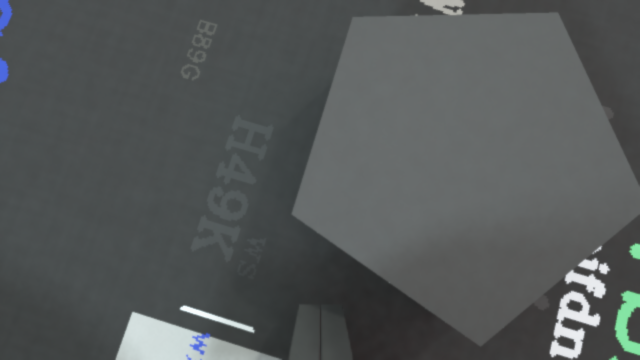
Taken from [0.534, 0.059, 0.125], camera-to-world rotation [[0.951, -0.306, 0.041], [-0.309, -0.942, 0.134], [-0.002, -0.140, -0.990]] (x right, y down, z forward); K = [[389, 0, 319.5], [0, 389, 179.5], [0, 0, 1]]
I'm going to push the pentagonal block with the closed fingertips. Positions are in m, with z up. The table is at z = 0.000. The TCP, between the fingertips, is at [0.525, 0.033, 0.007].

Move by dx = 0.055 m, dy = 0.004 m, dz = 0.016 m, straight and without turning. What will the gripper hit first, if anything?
The pentagonal block

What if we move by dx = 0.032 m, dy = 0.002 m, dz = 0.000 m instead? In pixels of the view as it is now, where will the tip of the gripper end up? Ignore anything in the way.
[420, 288]

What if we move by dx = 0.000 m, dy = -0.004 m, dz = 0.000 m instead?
[325, 345]

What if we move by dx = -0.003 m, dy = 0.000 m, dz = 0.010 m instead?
[311, 342]
